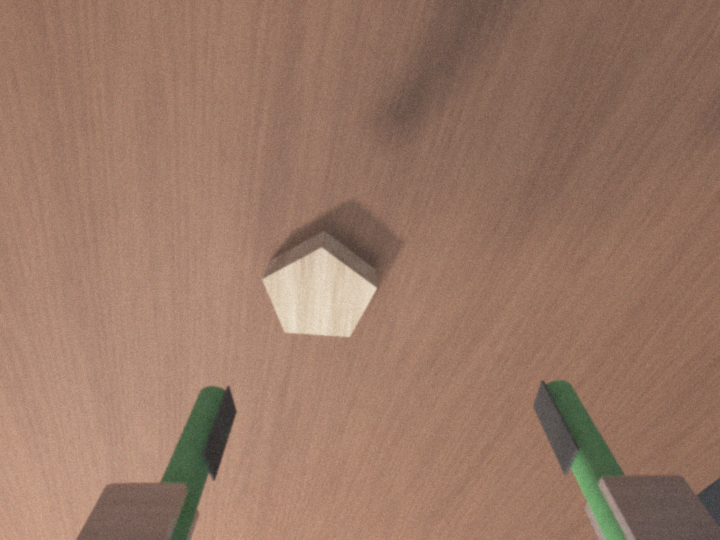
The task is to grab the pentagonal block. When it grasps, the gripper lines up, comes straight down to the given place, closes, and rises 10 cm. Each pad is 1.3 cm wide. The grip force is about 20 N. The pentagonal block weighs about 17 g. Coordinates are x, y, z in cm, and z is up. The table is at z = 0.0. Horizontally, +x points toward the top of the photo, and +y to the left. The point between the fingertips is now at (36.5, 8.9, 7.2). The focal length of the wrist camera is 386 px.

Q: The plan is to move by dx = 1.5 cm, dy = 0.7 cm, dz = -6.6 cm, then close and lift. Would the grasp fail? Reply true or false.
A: false
